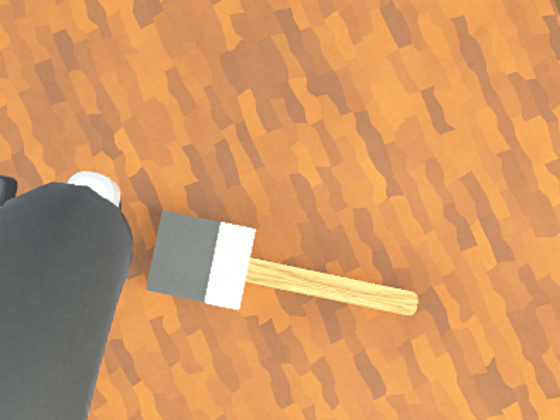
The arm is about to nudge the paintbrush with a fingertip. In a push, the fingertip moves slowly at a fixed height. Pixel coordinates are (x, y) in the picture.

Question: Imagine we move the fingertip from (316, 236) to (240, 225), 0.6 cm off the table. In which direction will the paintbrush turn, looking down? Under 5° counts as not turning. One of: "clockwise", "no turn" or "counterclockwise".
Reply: counterclockwise
